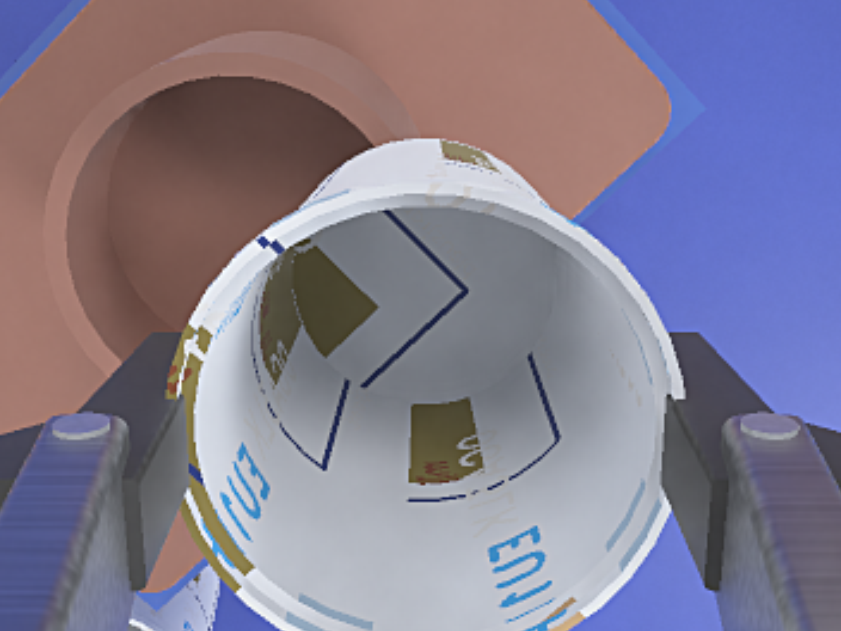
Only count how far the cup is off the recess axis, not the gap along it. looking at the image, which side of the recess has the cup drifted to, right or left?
right
